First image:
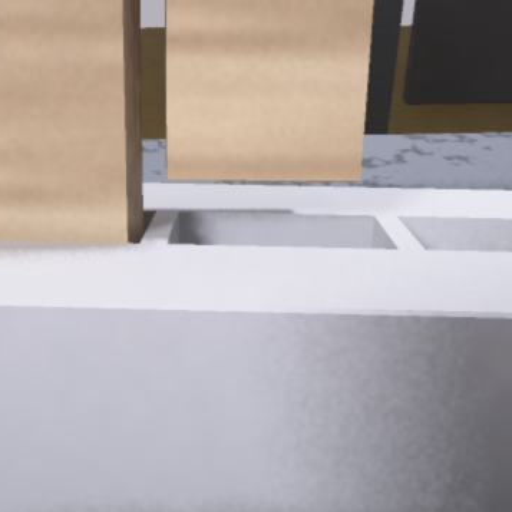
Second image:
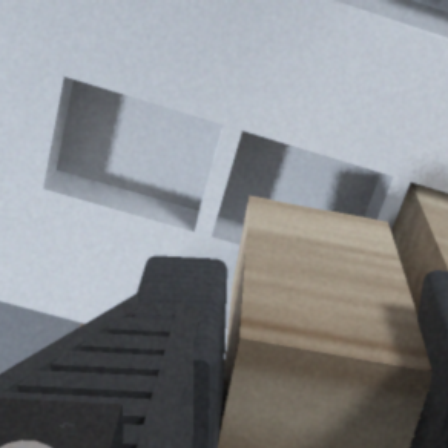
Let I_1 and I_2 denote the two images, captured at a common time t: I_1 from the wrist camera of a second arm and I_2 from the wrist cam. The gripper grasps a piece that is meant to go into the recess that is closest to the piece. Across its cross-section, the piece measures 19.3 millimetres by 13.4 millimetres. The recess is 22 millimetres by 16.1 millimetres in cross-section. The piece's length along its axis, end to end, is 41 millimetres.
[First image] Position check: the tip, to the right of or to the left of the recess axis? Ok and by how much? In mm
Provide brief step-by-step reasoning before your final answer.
Tip at x=256, y=170, recess at x=278, y=228
Gap along the axis ≈ 5.3 mm
Pushed straight in, it lands at x=255, y=219
Its miss has a component of 24.0 px to the left
Scale that way ≈ 9.42 px/mm
Offset = 24.0 / 9.42 = 2.5 mm
So: Left, 2.5 mm
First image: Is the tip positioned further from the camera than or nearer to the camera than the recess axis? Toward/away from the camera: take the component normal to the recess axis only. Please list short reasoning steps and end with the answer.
The first image: tip at x=256, y=170, recess at x=278, y=228
The second image: tip at x=308, y=253, recess at x=300, y=207
Let g be the gap along the axis, d the offset away from the first image's camera, and s the offset to the right in the first image
s ≈ -2.5 mm
In the first image it looks 6.0 mm out along the axis: 0.98 g + 0.21 d = 6.0
In the second image it looks 6.5 mm out along the axis: 0.34 g + 0.86 d - 0.39 s = 6.5
Solving: g = 5.2 mm, d = 4.4 mm
So: Further
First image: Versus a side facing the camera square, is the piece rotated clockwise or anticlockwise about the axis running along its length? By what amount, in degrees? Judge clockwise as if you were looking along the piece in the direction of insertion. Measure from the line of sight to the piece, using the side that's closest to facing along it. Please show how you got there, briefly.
Across its tip, its midline runs from x=166, y=170 to x=345, y=171
Square to the camera, that would run from x=166, y=168 to x=347, y=172
So it's rolled about 7° anticlockwise
So: Anticlockwise, 7°
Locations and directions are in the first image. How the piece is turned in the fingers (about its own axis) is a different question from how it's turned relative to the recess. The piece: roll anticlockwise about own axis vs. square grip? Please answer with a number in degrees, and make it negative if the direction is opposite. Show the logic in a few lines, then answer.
Across its tip, its midline runs from x=166, y=170 to x=345, y=171
Square in the fingers, that would run from x=167, y=172 to x=342, y=169
So it's rolled about 8° clockwise
So: -8
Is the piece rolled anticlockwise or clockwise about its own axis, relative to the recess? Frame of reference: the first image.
Anticlockwise
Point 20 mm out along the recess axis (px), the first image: x=287, y=22
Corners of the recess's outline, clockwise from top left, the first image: x=178, y=211, x=374, y=215, x=398, y=249, x=166, y=244
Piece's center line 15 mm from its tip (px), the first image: x=261, y=20
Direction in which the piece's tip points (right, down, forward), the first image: [-0.02, 0.94, 0.34]
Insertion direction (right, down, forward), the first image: [-0.02, 0.94, 0.34]
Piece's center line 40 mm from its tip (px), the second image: x=322, y=406
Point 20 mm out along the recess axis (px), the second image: x=305, y=262
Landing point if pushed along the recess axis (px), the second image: x=307, y=239
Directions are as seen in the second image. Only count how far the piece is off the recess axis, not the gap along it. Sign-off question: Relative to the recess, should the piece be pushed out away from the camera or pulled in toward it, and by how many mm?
In toward the camera, 5.0 mm
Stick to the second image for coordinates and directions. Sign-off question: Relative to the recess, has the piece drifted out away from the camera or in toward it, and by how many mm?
Out away from the camera, 5.0 mm
